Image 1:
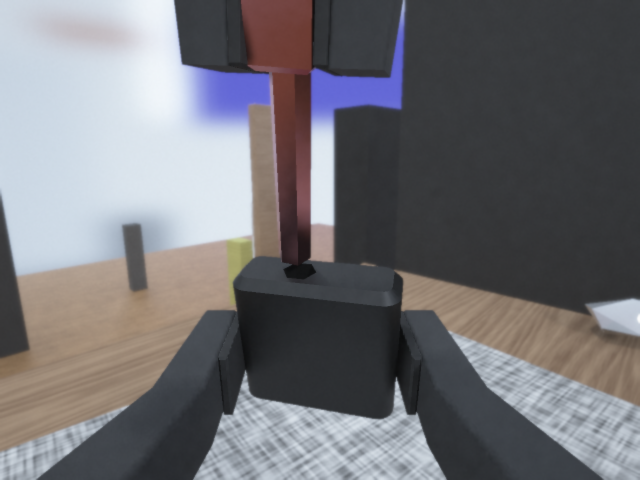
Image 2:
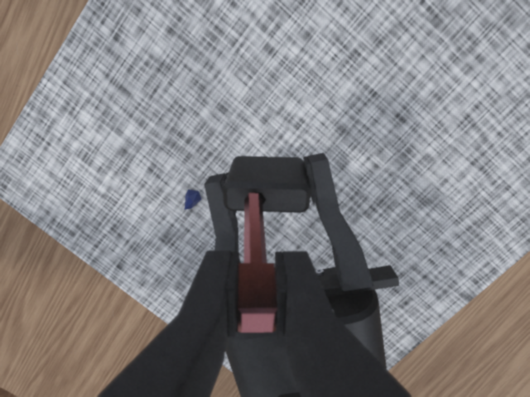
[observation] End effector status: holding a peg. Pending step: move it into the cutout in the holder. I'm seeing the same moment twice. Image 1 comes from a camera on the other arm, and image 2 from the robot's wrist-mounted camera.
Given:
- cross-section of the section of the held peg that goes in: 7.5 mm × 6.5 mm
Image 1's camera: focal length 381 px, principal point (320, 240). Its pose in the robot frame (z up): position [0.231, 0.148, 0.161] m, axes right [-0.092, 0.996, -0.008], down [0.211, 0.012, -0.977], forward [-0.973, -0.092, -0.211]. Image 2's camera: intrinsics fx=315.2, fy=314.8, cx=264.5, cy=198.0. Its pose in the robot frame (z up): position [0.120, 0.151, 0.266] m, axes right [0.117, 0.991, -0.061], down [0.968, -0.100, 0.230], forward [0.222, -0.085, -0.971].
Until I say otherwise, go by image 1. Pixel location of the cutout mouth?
(299, 270)
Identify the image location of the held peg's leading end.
(294, 255)
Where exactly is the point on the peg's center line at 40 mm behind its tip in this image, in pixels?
(289, 61)
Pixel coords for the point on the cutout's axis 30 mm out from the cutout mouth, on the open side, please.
(291, 133)
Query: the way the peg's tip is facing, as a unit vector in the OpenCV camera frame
[-0.02, 0.82, 0.58]
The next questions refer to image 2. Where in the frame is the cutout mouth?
(257, 199)
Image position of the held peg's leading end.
(253, 199)
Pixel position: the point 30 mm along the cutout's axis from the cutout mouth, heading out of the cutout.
(252, 239)
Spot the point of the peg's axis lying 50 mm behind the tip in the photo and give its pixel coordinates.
(256, 301)
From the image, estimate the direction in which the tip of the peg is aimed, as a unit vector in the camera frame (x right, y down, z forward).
[-0.05, -0.58, 0.81]
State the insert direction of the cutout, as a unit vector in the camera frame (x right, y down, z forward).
[0.03, -0.45, 0.89]
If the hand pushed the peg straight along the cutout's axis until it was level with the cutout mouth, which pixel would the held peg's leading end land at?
(253, 196)
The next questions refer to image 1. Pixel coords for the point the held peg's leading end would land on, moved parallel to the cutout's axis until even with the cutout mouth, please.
(295, 267)
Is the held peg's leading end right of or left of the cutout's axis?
Left
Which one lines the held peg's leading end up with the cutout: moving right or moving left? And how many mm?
Right, 0.9 mm
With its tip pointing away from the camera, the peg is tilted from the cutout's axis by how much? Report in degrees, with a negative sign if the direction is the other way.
10
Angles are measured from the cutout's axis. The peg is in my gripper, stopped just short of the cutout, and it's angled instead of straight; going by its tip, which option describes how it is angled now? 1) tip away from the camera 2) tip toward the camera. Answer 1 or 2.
1
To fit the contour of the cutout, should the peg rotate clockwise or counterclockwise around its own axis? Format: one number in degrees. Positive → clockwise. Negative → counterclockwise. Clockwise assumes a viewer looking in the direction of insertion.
-2
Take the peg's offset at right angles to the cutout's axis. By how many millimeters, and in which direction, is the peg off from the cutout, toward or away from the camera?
1.8 mm away from the camera
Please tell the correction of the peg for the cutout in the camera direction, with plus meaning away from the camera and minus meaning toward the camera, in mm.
-1.8 mm
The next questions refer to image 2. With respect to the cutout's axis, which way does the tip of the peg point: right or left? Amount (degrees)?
Left, 6 deg
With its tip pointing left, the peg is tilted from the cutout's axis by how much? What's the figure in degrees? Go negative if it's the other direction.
6
